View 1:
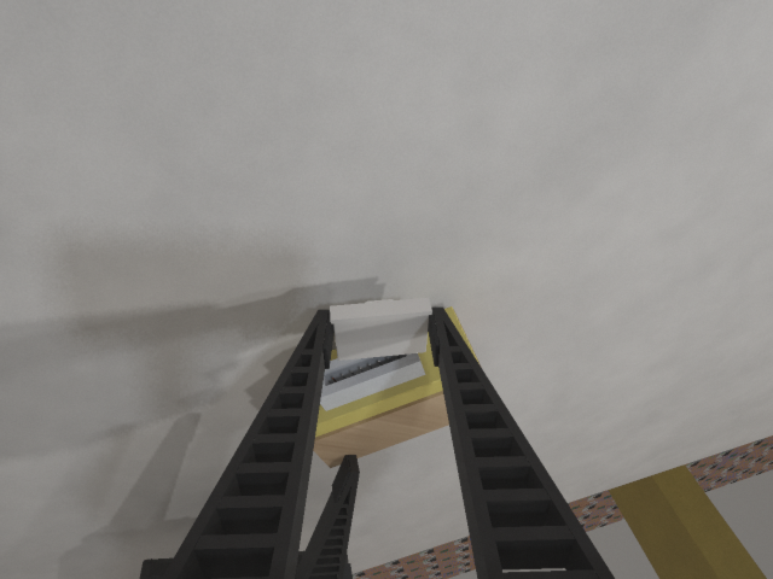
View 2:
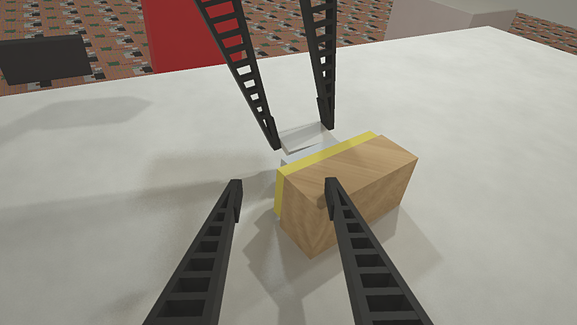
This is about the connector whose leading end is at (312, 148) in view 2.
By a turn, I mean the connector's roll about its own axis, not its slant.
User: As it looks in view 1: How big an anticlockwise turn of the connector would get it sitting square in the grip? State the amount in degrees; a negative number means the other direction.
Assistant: -5

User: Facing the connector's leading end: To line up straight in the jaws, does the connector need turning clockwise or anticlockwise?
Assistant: Anticlockwise

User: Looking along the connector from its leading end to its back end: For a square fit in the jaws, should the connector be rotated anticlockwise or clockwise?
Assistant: Anticlockwise

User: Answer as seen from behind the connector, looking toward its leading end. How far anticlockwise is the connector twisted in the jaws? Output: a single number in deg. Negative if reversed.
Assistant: +5
